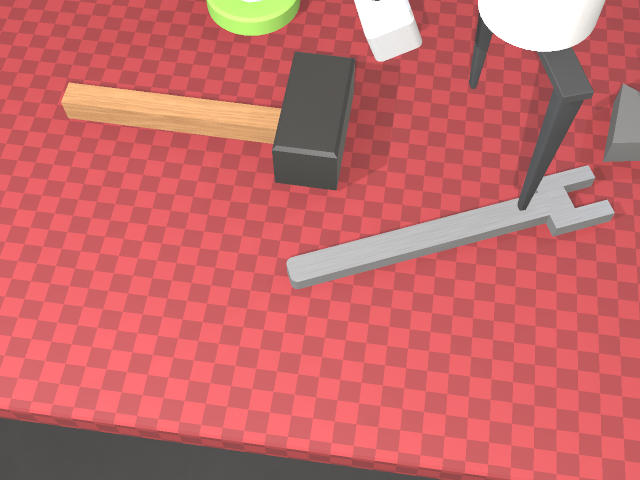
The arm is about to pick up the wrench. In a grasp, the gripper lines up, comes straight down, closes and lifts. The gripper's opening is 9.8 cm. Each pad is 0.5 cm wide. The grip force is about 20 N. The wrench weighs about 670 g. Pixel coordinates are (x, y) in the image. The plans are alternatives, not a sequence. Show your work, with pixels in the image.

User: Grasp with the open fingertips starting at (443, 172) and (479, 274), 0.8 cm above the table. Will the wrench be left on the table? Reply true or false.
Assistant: Way in: clear.
The fingers overlap it by 0.5 cm from their tips.
Width at the pads: 2.1 cm
Once gripped, the pads press on it head-on.
Weight: about 670 g
Center of mass: (462, 229), 0.0 cm horizontally from the middle of where it's gripped
The pads can hold that.
Answer: false

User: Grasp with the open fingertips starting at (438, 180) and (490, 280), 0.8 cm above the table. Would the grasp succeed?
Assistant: Way in: clear.
The fingers overlap it by 0.5 cm from their tips.
Width at the pads: 2.1 cm
Once gripped, the pads press on it head-on.
Weight: about 670 g
Center of mass: (462, 229), 0.1 cm horizontally from the middle of where it's gripped
The pads can hold that.
Answer: Yes.

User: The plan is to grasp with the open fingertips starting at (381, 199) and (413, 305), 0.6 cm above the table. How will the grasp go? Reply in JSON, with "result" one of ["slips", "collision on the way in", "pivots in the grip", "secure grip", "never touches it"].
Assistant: Way in: clear.
The fingers overlap it by 0.7 cm from their tips.
Width at the pads: 2.2 cm
Once gripped, the pads press on it about 5° from head-on.
Weight: about 670 g
Center of mass: (462, 229), 5.7 cm horizontally from the middle of where it's gripped
That's more twist than the pads can resist.
Answer: {"result": "pivots in the grip"}
